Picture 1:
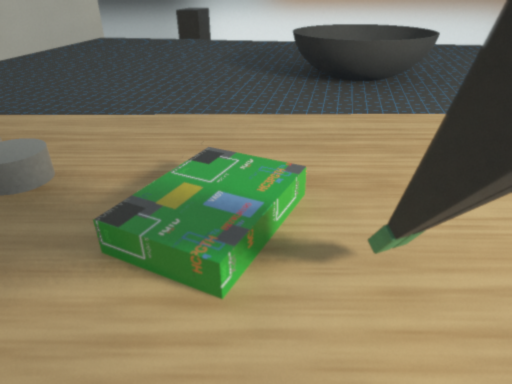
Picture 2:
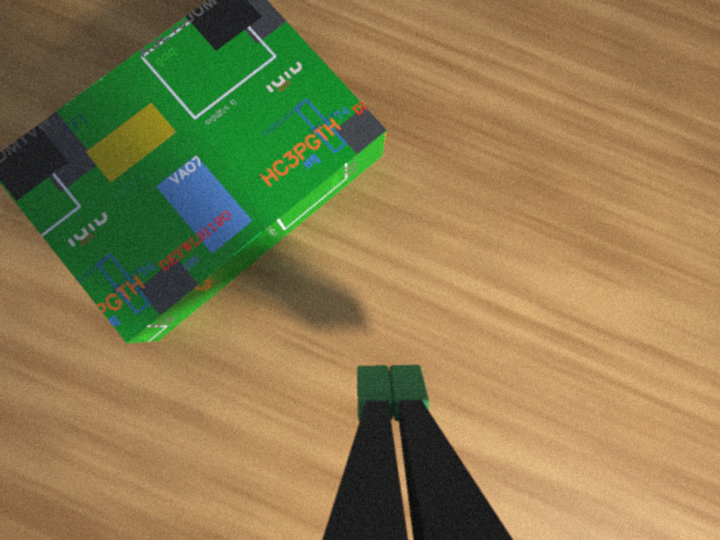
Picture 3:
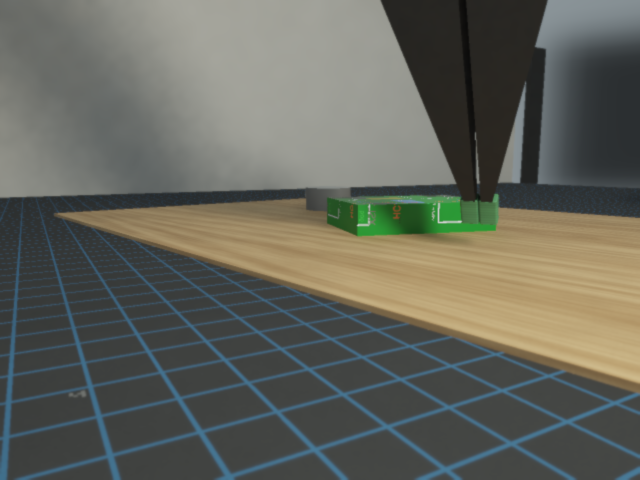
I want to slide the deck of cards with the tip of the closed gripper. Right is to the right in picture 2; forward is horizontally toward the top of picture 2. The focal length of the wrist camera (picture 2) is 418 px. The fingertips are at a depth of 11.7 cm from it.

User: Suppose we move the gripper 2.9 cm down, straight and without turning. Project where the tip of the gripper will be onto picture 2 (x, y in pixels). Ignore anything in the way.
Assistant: [381, 364]

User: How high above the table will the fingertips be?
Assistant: -1.6 cm

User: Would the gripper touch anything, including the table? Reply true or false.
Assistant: true
